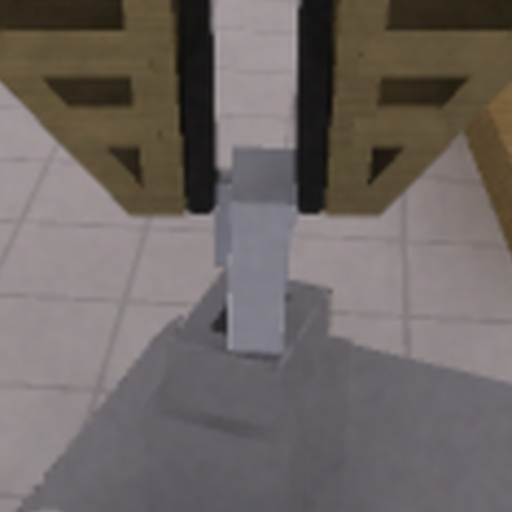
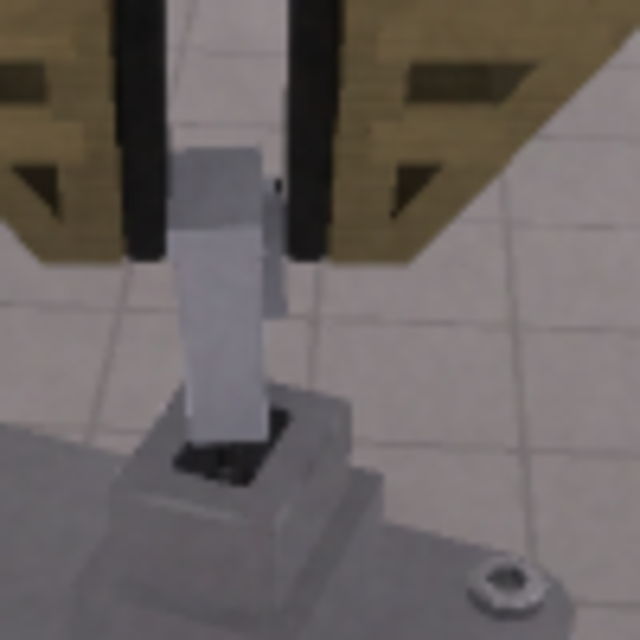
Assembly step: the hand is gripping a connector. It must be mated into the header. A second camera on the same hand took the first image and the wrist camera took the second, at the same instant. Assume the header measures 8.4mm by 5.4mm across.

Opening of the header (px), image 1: (251, 312)
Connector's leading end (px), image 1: (254, 328)
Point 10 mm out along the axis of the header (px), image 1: (251, 221)
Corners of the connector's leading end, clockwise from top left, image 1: (228, 302), (280, 304), (281, 356), (226, 354)
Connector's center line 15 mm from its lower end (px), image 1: (263, 186)
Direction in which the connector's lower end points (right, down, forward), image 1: [-0.05, 0.76, 0.64]
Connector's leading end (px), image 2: (228, 407)
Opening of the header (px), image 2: (233, 439)
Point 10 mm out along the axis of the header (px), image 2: (232, 307)
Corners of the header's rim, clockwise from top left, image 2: (219, 393), (295, 412), (248, 489), (167, 468)
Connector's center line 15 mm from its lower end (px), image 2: (215, 203)
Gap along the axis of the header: 0 mm
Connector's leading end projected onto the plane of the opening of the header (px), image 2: (228, 411)
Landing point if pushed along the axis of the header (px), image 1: (254, 331)
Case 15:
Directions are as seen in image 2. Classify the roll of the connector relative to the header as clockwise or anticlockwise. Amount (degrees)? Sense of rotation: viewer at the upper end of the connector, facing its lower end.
Anticlockwise, 22°
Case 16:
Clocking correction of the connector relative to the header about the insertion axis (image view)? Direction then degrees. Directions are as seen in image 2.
CW 22 deg
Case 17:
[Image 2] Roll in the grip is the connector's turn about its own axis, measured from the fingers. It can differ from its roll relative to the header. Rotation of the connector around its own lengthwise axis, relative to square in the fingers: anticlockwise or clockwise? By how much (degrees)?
0°
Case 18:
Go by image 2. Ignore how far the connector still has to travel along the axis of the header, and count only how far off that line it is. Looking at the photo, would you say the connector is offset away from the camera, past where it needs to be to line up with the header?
Yes
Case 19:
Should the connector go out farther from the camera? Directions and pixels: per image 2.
No
